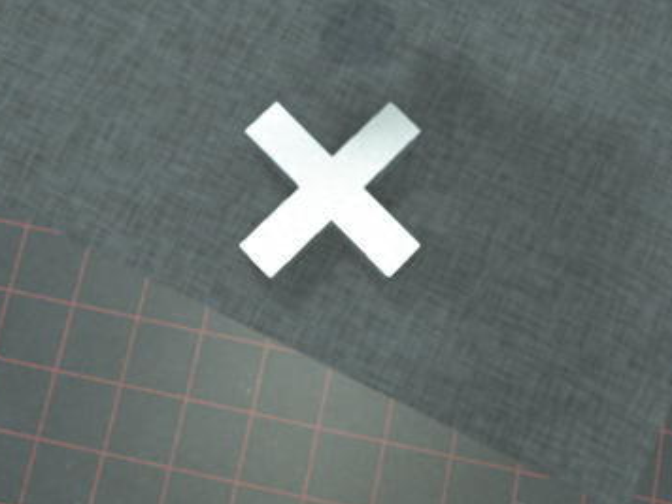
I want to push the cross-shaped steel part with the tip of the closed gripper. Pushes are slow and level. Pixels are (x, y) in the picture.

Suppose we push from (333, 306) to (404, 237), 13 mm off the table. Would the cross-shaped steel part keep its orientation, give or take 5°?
No.
